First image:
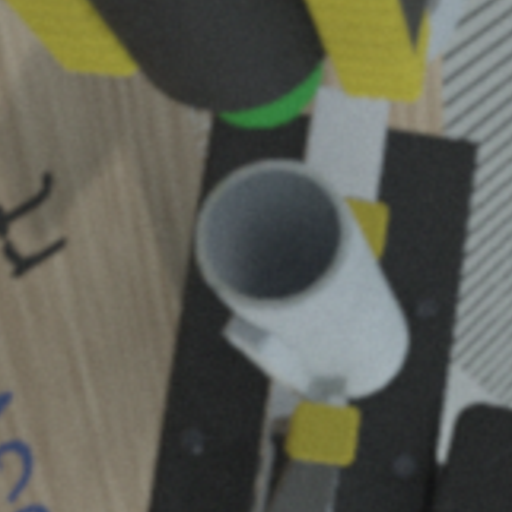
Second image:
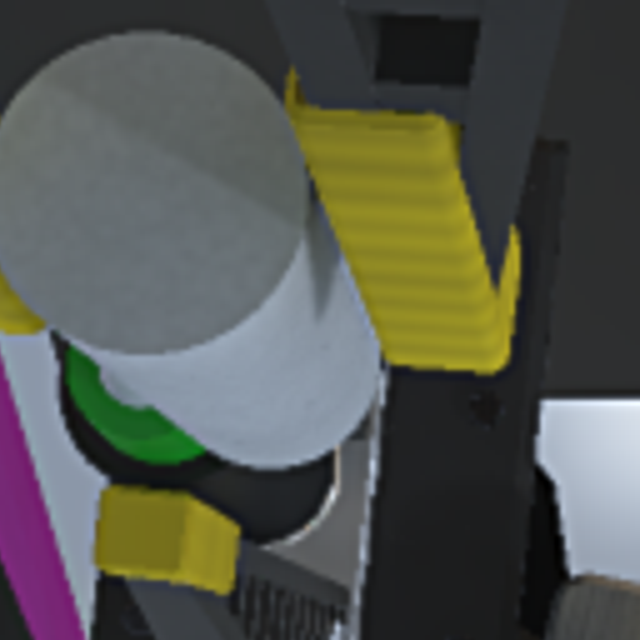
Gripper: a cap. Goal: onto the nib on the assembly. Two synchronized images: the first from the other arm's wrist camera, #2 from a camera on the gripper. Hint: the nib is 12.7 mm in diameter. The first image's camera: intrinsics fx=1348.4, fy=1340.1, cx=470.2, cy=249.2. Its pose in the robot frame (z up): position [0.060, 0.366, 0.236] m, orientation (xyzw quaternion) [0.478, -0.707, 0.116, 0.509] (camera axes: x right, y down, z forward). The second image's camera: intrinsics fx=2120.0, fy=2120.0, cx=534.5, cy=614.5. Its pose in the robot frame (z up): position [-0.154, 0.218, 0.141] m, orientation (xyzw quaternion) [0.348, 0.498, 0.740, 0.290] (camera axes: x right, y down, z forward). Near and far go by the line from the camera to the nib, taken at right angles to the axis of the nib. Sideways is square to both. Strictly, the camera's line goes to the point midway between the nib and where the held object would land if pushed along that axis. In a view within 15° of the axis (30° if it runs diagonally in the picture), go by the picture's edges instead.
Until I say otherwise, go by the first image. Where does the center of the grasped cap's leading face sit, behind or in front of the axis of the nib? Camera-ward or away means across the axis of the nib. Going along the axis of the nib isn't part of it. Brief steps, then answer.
The first image: leading end at [272, 234], nib at [277, 98]
The second image: leading end at [271, 359], nib at [122, 351]
Let g be the gap along the axis, d the offset away from the first image's camera, and s the offset to the right in the first image
s ≈ -7.2 mm
In the first image it looks 11.6 mm out along the axis: 0.42 g - 0.9 d - 0.06 s = 11.6
In the second image it looks -8.2 mm out along the axis: 0.24 g + 0.97 d + 0.07 s = -8.2
Solving: g = 6.3 mm, d = -9.5 mm
Final answer: In front
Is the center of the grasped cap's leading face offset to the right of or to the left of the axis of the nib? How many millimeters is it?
7.2 mm left
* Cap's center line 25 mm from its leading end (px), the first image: [316, 294]
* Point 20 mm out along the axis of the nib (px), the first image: [313, 167]
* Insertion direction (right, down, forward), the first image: [-0.06, -0.27, -0.96]
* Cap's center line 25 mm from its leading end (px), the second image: [220, 293]
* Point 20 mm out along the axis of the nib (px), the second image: [64, 301]
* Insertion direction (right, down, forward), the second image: [0.00, 0.04, 1.00]
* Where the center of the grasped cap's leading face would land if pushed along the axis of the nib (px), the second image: [281, 372]
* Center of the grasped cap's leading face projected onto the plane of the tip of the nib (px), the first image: [259, 215]
